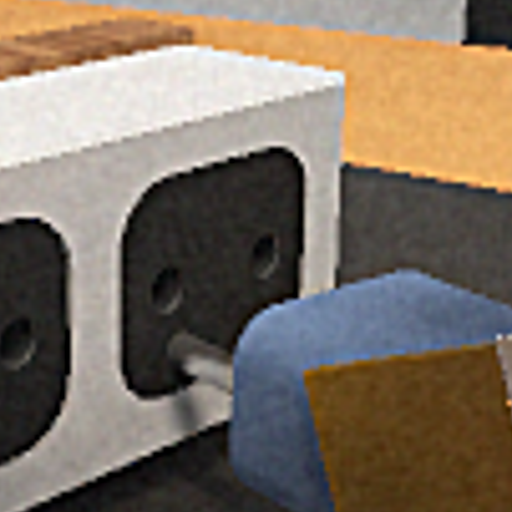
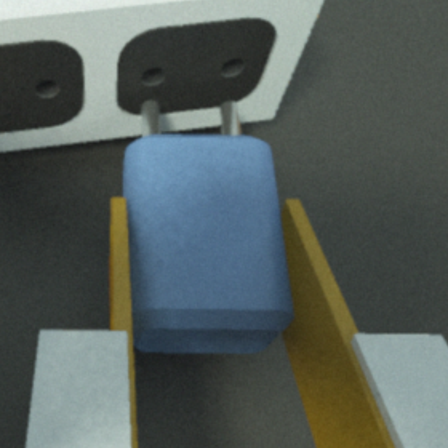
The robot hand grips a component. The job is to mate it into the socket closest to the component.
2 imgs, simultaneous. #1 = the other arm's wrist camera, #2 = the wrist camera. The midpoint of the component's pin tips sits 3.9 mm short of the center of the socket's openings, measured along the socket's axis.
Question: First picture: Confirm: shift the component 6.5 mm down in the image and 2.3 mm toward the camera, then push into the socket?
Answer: No. That move goes the wrong way. Tilt the component's rear end 5 degrees up in the image and 8 degrees away from the camera, pivoting on its tip. Shift the component 6.5 mm up in the image and 2.3 mm toward the camera. Then guide it straight in.
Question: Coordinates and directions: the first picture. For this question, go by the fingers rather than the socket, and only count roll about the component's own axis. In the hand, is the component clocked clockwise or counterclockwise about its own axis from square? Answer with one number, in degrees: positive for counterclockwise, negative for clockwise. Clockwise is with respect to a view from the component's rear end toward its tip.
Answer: 0
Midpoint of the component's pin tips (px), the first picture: (236, 331)
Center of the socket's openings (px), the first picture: (218, 272)
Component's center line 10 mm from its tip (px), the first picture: (289, 356)
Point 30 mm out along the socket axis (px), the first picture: (414, 331)
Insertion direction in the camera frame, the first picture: [-0.72, -0.24, 0.65]
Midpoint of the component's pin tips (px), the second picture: (189, 105)
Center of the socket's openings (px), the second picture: (193, 72)
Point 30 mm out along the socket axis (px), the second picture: (224, 179)
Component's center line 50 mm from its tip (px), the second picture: (202, 298)
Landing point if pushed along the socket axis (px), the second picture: (186, 92)
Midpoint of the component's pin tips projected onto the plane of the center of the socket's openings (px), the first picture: (213, 323)
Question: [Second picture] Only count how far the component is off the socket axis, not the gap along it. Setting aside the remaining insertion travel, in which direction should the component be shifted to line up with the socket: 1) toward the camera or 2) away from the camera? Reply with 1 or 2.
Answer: 1
